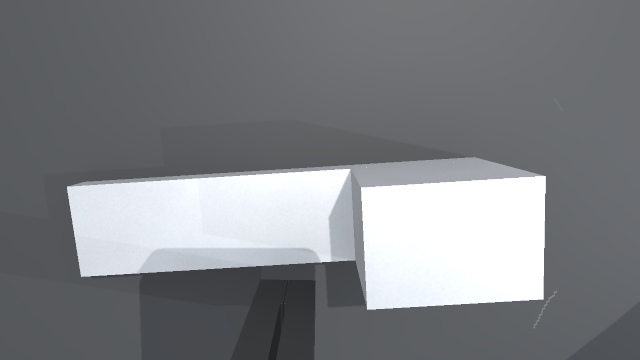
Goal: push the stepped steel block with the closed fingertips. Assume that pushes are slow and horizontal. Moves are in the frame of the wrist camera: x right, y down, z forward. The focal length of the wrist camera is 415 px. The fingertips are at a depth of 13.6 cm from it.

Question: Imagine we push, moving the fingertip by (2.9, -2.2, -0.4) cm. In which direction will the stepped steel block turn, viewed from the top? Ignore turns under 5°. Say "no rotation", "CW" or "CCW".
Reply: CCW
